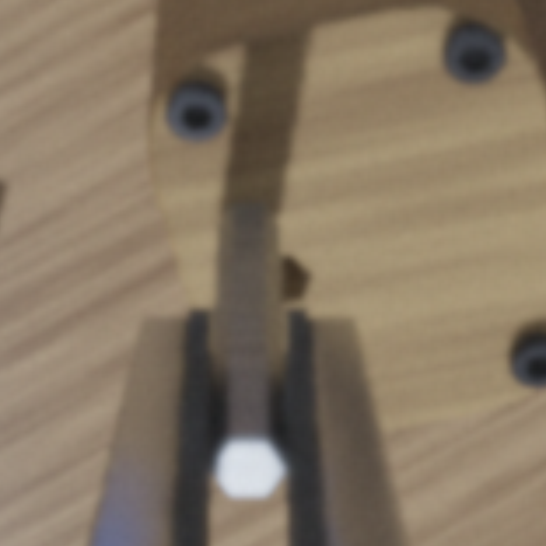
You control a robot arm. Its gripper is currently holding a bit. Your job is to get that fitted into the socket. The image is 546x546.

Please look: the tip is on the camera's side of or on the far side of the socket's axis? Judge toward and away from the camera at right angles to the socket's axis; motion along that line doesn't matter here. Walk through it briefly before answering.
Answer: Tip at (248, 224), socket at (280, 280)
Gap along the axis ≈ 0.4 mm
Pushed straight in, it lands at (248, 221)
Its miss has a component of 60.0 px towards the camera
Scale that way ≈ 9.55 px/mm
Offset = 60.0 / 9.55 = 6.3 mm
So: Camera's side
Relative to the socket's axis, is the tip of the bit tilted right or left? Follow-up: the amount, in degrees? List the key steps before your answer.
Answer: Tip at (248, 224)
30 mm back along its center line: (248, 465)
If it were straight, that would be at (255, 501)
The difference has a component of 5.0 px left
At about 14.75 px/mm, that's 5.0 / 14.75 = 0.3 mm
Its rear end leans asin(0.3 / 30) = 1° that way, so its tip points right
So: 1 degree right
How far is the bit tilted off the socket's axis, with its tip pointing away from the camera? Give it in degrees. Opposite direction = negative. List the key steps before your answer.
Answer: Tip at (248, 224)
30 mm back along its center line: (248, 465)
If it were straight, that would be at (255, 501)
The difference has a component of 34.3 px towards the camera
At about 11.48 px/mm, that's 34.3 / 11.48 = 3.0 mm
Its rear end leans asin(3.0 / 30) = 6° that way, so its tip points away from the camera
So: 6
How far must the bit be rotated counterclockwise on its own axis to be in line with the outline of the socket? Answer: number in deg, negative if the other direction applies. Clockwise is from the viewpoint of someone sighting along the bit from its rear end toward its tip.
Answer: 13
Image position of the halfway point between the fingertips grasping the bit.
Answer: (248, 373)
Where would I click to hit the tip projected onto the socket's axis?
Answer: (280, 283)
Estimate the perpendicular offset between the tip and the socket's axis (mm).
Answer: 6.8
